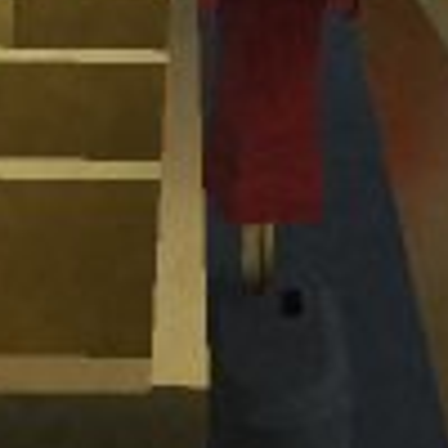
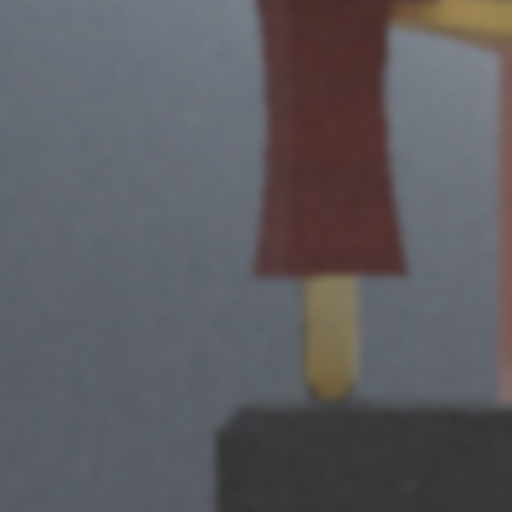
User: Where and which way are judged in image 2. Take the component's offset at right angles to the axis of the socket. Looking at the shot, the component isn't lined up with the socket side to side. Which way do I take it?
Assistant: Right
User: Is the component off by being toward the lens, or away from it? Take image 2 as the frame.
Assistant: Toward the lens, 3.5 mm.
